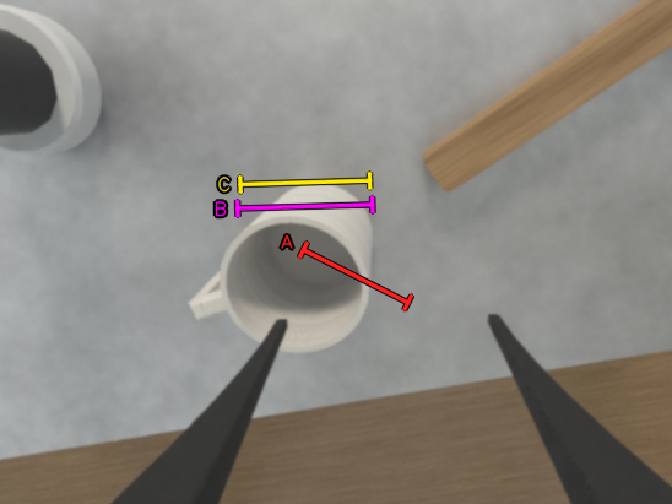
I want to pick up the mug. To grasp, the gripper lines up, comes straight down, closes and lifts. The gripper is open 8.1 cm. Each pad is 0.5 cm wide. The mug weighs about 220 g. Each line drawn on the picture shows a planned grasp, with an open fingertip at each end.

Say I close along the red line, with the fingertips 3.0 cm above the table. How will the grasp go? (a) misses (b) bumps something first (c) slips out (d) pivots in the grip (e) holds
e
